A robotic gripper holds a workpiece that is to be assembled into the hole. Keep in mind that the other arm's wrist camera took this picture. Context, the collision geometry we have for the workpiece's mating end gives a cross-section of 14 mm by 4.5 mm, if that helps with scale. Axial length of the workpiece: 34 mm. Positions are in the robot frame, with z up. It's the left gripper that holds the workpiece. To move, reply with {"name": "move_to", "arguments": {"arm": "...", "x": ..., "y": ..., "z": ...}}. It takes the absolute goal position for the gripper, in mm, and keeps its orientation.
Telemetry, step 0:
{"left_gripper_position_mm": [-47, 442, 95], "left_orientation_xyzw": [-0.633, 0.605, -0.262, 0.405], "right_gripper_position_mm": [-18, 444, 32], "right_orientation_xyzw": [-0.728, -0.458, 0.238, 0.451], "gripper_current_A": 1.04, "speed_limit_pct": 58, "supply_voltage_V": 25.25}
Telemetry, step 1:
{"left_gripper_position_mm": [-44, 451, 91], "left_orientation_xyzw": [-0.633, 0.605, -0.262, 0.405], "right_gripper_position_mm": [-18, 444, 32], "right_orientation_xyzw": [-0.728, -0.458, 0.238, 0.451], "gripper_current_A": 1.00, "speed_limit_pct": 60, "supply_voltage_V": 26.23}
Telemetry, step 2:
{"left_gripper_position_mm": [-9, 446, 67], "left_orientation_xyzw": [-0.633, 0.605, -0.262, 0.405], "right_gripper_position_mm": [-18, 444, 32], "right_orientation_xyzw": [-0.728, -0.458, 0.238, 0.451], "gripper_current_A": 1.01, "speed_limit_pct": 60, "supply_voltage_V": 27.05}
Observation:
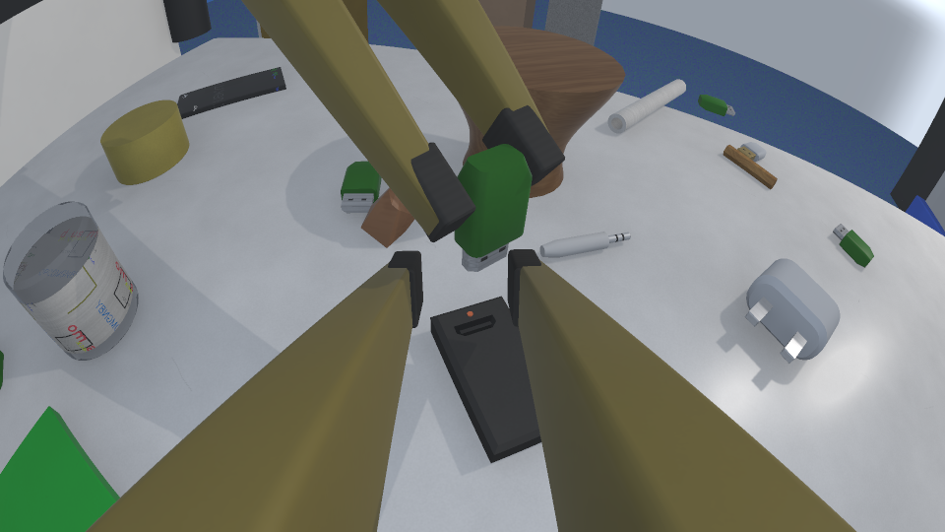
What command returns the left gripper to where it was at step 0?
{"name": "move_to", "arguments": {"arm": "left", "x": -47, "y": 442, "z": 95}}
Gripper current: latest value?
1.01 A
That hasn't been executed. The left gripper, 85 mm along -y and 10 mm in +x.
{"name": "move_to", "arguments": {"arm": "left", "x": 1, "y": 361, "z": 67}}
